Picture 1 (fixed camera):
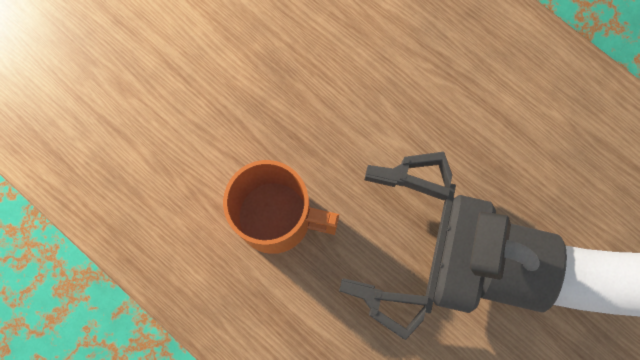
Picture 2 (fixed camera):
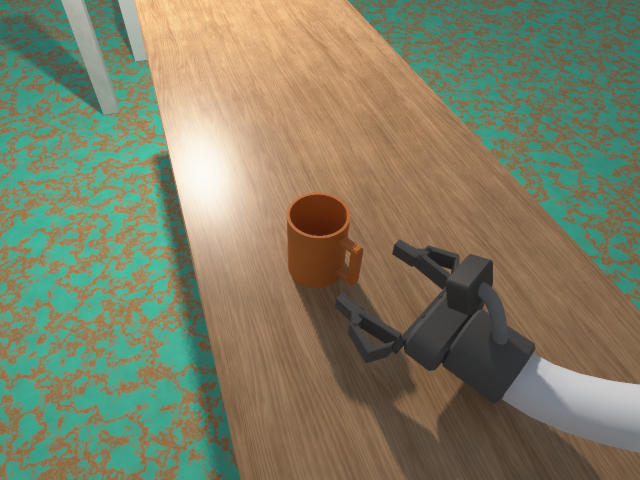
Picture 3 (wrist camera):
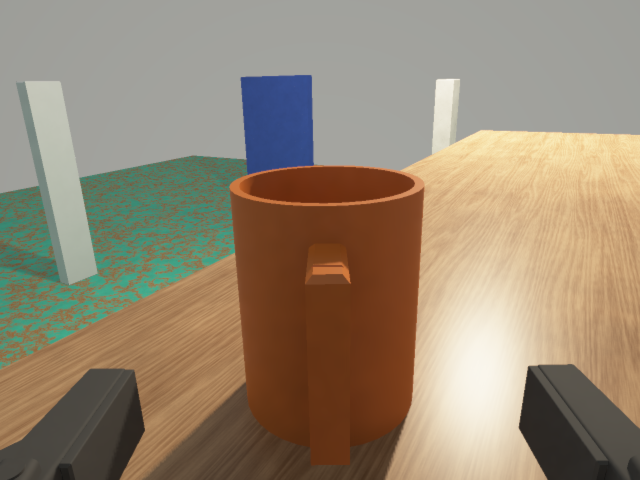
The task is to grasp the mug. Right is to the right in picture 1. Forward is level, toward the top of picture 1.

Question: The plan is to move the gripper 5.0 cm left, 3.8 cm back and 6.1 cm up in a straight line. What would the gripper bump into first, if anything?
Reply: Nothing
